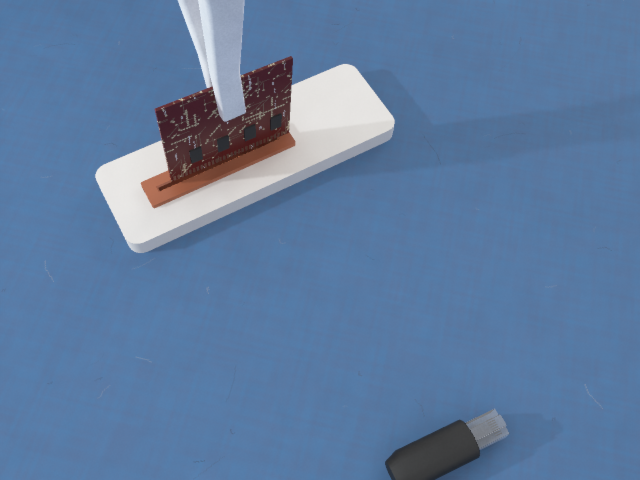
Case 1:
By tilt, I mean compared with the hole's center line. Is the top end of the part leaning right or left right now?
Right

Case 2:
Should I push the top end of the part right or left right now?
Left

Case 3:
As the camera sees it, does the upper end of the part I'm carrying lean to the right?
Yes

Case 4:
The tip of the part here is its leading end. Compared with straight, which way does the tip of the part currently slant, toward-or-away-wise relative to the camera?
Away from the camera

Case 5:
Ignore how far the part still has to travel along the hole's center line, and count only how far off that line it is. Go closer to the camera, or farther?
Closer.

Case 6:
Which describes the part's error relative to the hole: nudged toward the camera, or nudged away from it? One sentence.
It's nudged away from the camera.

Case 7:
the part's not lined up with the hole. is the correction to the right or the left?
to the left
